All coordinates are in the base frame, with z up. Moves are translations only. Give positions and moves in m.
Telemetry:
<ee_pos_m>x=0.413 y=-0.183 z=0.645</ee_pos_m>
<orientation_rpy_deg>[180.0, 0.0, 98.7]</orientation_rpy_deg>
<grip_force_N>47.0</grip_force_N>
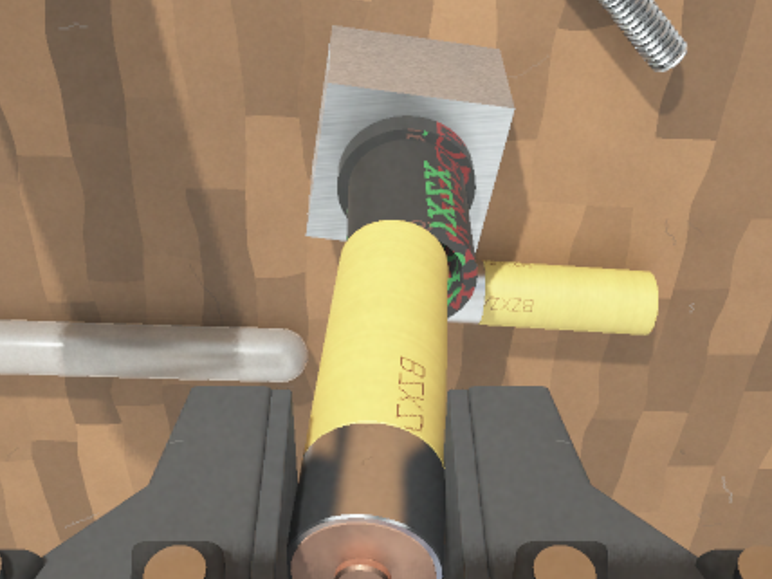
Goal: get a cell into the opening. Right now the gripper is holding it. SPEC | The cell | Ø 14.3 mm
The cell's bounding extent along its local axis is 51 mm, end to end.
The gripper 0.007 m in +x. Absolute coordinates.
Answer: x=0.420 y=-0.183 z=0.645
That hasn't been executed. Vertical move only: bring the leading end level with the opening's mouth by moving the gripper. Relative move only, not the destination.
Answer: x=0.000 y=0.000 z=-0.018
